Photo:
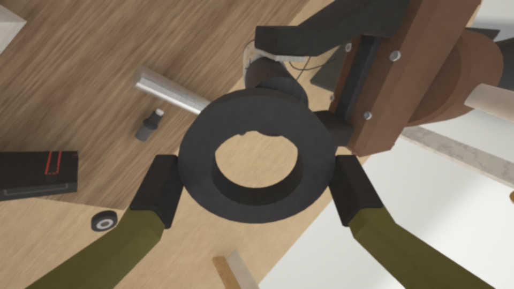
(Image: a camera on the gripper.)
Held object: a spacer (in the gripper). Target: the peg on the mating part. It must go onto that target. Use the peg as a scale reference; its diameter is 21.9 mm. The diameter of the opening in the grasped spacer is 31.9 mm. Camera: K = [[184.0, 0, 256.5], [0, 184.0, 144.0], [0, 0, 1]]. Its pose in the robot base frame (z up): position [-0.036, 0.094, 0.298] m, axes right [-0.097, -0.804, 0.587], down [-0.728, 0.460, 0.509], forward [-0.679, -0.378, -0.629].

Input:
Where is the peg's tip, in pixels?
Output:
(277, 109)

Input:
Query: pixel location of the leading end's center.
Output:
(256, 156)

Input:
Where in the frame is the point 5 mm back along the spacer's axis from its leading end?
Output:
(256, 164)

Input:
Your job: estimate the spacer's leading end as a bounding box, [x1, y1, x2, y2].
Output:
[187, 87, 324, 204]

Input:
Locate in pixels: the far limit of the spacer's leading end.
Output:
(267, 203)

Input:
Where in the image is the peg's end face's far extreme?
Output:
(280, 136)

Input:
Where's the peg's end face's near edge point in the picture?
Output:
(272, 77)

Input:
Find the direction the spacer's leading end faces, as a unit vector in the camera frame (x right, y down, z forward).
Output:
[-0.03, -0.49, 0.87]

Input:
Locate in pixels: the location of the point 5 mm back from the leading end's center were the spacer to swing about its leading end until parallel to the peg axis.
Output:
(257, 165)

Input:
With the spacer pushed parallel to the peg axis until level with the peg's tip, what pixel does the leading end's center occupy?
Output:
(256, 153)

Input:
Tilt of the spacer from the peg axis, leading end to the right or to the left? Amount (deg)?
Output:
Right, 1 degree

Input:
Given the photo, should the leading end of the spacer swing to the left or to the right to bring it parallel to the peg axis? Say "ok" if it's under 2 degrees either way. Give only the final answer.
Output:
ok

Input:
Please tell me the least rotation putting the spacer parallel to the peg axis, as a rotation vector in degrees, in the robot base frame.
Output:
[1, -4, 2]

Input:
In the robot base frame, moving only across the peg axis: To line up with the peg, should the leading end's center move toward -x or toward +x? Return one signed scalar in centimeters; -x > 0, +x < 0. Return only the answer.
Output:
-1.75

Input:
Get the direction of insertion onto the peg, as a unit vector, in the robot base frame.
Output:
[-0.16, -0.52, -0.84]

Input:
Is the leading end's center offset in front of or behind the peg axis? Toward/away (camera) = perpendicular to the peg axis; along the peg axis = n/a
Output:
Behind

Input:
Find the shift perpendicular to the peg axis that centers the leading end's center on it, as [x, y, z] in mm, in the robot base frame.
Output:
[17.5, -9.3, 2.5]

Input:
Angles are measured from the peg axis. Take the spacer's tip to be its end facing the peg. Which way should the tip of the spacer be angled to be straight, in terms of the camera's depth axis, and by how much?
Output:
Toward the camera, 4°

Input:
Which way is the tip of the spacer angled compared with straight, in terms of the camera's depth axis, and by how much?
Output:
Away from the camera, 4°
